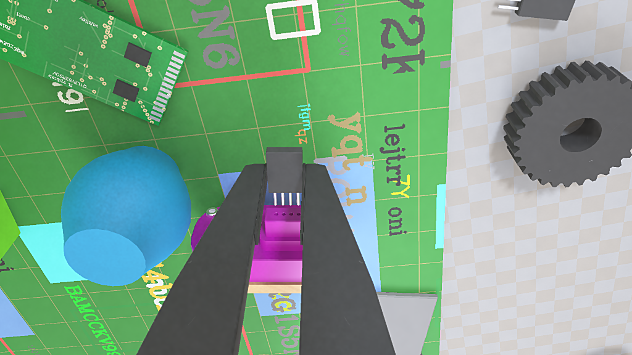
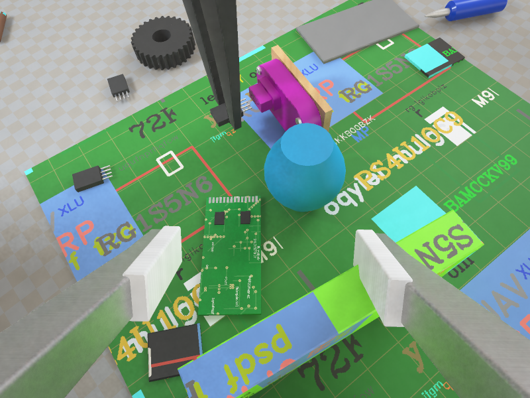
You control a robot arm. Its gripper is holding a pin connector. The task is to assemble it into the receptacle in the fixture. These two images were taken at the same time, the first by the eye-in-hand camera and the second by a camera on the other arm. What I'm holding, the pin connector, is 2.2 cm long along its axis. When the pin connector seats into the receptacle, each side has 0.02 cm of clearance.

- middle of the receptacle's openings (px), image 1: (287, 214)
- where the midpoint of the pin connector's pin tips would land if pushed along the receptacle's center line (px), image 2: (255, 100)
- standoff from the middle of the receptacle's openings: 4.1 mm
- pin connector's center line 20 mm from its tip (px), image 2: (216, 117)
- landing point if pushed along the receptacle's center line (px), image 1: (287, 214)
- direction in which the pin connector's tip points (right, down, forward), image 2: [0.88, -0.44, 0.20]
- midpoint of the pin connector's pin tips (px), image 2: (248, 103)
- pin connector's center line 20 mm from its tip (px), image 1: (284, 154)
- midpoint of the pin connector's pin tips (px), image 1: (286, 204)
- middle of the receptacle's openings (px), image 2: (254, 100)
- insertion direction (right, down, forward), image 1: [0.00, 0.82, 0.58]
